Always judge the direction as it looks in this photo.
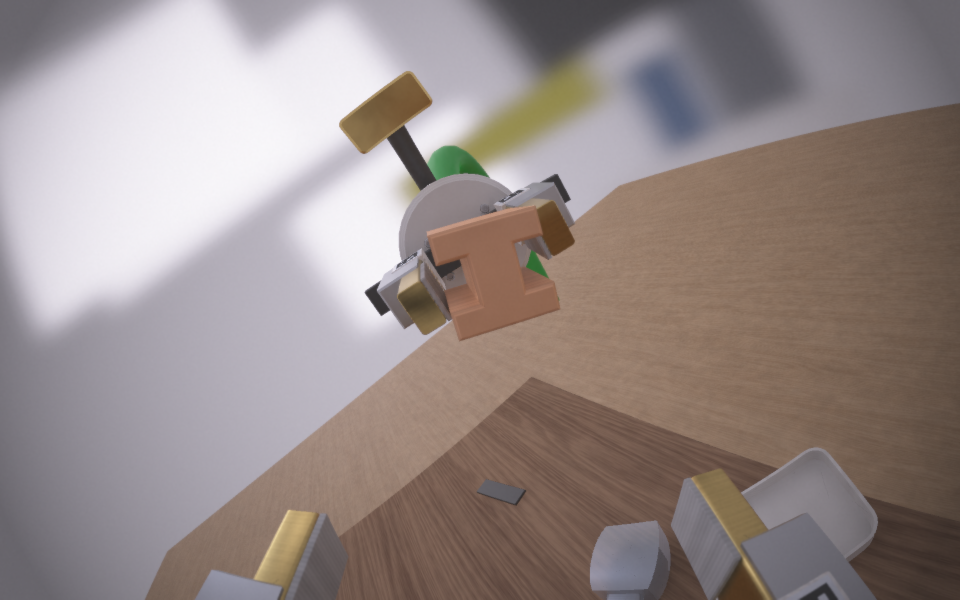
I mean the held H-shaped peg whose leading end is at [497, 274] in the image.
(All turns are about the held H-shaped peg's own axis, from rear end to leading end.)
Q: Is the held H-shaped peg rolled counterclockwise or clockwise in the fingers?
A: Clockwise

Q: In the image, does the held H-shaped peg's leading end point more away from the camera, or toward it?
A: Toward

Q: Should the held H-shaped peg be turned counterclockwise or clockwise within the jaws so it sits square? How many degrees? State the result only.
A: 15.6 deg counterclockwise
